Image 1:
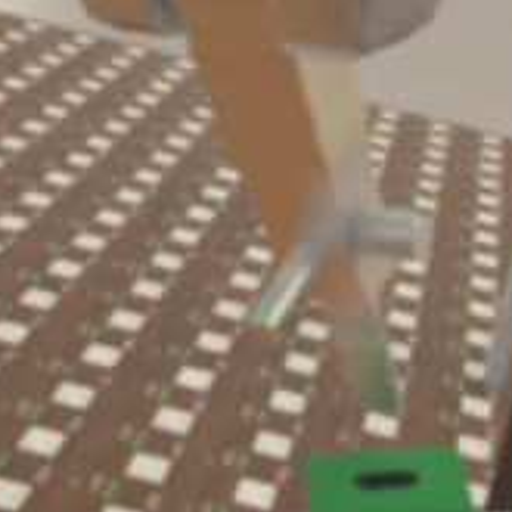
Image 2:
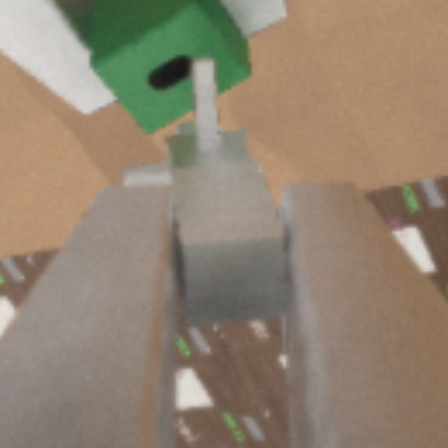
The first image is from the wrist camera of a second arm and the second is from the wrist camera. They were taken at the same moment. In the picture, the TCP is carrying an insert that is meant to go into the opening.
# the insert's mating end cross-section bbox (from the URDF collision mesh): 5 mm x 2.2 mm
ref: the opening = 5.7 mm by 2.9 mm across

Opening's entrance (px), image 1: (386,479)
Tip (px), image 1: (379,403)
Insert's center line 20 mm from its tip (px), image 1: (326,228)
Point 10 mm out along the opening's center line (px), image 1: (384,377)
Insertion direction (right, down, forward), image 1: [0.04, 0.88, 0.48]
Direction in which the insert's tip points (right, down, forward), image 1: [0.23, 0.68, 0.70]
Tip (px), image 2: (198,128)
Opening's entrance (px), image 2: (171,73)
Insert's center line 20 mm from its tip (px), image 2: (210,178)
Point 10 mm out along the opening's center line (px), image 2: (173,123)
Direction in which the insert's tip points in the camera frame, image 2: [-0.05, -0.23, 0.97]
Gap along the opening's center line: 4.9 mm
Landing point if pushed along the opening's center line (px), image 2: (196,104)
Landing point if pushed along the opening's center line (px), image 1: (381,451)
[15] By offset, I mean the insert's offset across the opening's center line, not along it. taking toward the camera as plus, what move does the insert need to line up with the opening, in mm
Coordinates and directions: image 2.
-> +4.3 mm
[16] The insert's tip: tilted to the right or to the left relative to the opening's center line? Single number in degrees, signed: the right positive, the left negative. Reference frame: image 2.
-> -2.3
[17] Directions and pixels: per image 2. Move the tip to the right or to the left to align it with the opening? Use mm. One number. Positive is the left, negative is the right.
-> 2.6
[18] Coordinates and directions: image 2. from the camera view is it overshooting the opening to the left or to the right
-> to the right
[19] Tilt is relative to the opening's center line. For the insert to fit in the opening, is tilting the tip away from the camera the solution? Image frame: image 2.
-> No
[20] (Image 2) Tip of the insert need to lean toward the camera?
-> Yes
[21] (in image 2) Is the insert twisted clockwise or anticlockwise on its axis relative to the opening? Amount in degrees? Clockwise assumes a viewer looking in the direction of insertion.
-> 31.1° clockwise
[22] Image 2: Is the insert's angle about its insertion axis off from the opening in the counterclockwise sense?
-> No.
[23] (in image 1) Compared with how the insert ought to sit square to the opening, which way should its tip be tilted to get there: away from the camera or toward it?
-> Toward it
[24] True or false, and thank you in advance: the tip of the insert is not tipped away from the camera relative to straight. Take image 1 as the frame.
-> False
